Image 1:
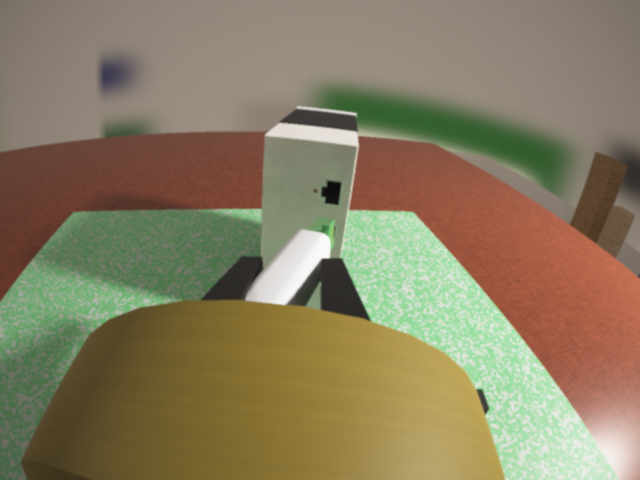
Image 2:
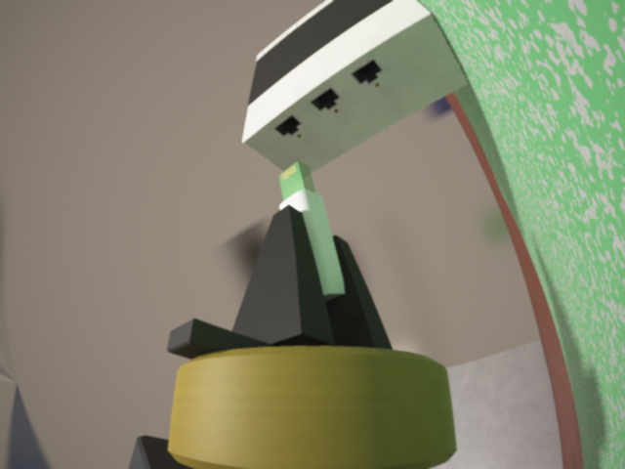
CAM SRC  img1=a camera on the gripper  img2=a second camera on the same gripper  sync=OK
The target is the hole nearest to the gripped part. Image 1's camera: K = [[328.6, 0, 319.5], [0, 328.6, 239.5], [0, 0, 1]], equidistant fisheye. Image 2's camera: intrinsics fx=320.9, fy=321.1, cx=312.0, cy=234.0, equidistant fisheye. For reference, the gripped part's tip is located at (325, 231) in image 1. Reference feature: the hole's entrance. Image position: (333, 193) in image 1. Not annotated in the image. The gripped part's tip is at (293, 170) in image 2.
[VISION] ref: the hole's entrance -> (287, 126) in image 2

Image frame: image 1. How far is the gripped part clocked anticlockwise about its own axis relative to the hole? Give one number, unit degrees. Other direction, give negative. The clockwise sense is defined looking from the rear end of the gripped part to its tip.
5
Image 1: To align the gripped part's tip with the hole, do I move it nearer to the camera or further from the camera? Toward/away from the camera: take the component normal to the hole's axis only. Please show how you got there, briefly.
Image 1: tip at (325, 231), hole at (333, 193)
Image 2: tip at (293, 170), hole at (287, 126)
Let g be the gap along the axis, d the offset away from image 1's camera, and s the offset to the right in image 1
s ≈ -0.8 mm
In image 1 it looks 14.9 mm out along the axis: 0.37 g + 0.93 d + 0.01 s = 14.9
In image 2 it looks 18.6 mm out along the axis: 0.6 g - 0.55 d - 0.58 s = 18.6
Solving: g = 32.9 mm, d = 2.9 mm
Answer: nearer
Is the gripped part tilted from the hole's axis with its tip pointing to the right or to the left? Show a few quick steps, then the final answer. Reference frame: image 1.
Tip at (325, 231)
30 mm back along its center line: (296, 272)
If it were straight, that would be at (319, 276)
The difference has a component of 23.2 px to the left
At about 3.21 px/mm, that's 23.2 / 3.21 = 7.2 mm
Its rear end leans asin(7.2 / 30) = 14° that way, so its tip points to the right
Answer: right
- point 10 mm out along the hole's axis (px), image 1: (331, 201)
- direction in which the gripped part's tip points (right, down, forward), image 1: [0.32, -0.46, 0.83]
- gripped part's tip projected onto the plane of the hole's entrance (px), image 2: (293, 123)
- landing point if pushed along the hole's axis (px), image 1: (330, 198)
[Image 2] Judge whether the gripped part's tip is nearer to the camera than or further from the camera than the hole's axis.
nearer
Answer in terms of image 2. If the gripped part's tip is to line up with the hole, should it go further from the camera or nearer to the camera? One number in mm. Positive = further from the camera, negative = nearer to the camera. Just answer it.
1.5
